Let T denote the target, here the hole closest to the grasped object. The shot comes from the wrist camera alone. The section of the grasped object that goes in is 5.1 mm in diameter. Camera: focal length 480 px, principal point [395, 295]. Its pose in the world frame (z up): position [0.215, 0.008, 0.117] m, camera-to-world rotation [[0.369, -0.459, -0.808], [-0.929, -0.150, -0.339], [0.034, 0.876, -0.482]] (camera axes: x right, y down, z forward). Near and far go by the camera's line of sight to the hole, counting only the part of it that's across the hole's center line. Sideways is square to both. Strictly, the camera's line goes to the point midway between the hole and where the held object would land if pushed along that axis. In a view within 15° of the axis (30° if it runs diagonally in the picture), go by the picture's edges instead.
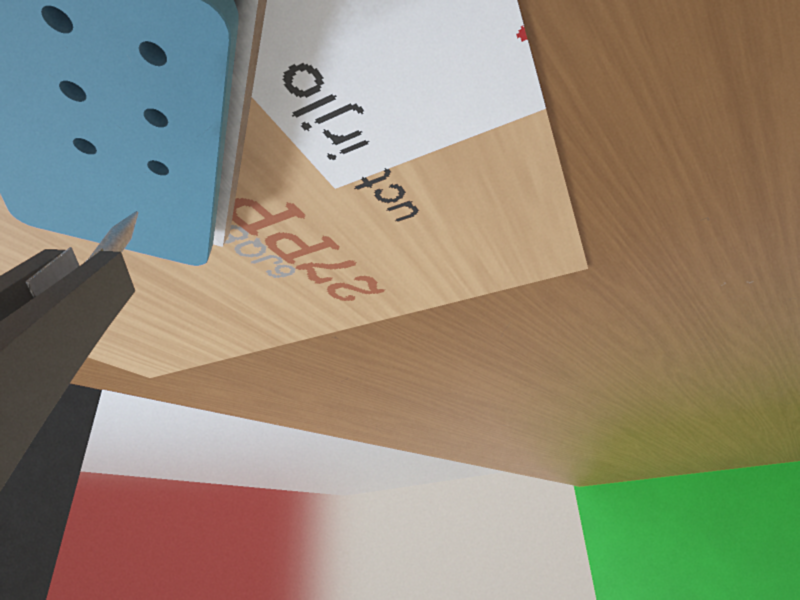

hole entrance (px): [158, 168]
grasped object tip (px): [137, 212]
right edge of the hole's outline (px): [168, 172]
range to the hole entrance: 15.4 cm
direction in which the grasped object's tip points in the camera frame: [0.22, -0.80, 0.55]
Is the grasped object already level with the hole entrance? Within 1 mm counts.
no
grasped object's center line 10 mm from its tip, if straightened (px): [123, 242]
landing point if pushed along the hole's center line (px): [157, 166]
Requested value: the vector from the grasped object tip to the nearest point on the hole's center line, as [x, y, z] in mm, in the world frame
[-0.5, -0.3, 0.0]
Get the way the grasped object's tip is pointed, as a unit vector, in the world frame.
[0.00, -0.27, -0.96]
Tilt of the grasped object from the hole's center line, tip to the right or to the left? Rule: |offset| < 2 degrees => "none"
right
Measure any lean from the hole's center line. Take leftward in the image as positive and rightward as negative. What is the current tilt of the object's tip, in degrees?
-10°
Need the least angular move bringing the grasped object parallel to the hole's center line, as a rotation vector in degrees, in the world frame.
[10, 0, 0]
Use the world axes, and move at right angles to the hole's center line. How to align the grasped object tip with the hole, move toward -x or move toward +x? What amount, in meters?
0.000 m
